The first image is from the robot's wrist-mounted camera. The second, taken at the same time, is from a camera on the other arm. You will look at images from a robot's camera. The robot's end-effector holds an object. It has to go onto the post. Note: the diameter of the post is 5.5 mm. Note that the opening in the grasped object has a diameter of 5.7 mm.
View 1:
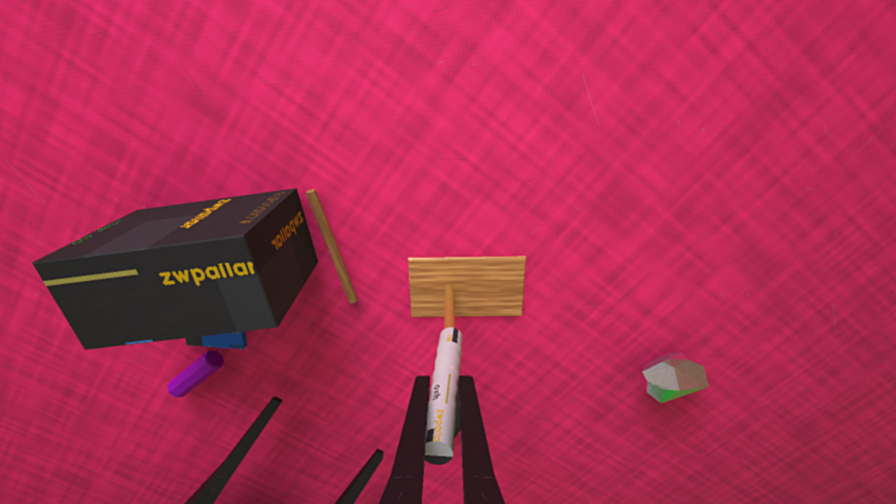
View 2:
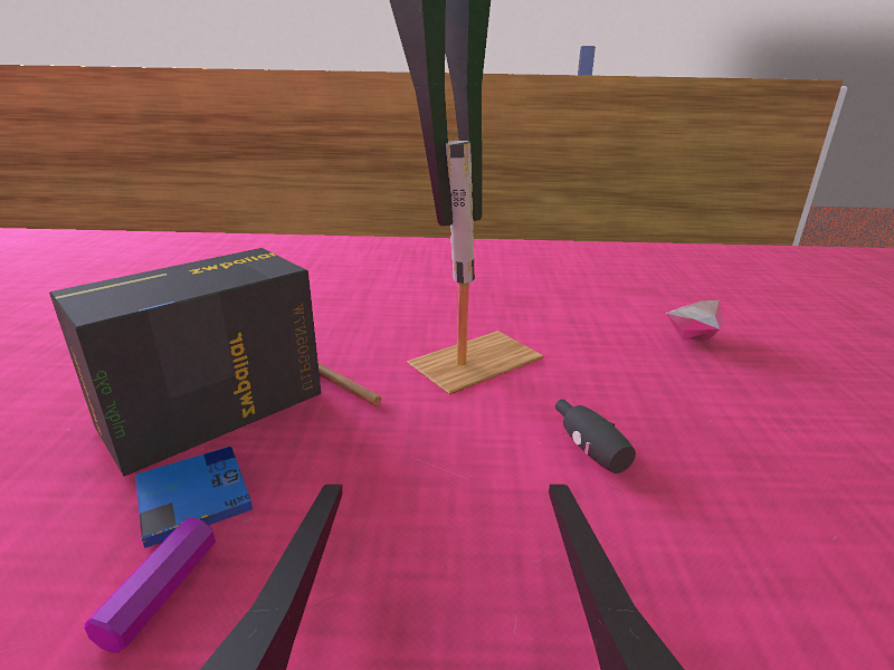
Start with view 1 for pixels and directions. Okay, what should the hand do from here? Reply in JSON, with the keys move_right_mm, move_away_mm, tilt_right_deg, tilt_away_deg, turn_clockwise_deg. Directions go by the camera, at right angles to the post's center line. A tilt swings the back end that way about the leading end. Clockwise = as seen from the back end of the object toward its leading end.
{"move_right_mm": -0.9, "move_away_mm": 1.0, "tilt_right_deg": 5, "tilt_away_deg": 0, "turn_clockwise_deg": 0}
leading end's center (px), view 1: [451, 336]
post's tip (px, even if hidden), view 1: [449, 335]
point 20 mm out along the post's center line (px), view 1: [449, 361]
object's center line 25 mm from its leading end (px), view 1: [447, 370]
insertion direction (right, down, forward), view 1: [0.00, -0.42, 0.91]
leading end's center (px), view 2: [464, 279]
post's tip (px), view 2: [463, 284]
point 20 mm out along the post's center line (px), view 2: [465, 247]
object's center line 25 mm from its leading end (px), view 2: [462, 233]
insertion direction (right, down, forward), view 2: [-0.02, 0.90, 0.44]
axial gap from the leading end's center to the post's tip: 2.3 mm
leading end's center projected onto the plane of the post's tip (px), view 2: [464, 283]
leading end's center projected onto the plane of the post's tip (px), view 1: [451, 333]

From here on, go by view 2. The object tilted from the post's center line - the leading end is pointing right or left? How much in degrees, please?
4° right

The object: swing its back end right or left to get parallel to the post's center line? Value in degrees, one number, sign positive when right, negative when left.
+4
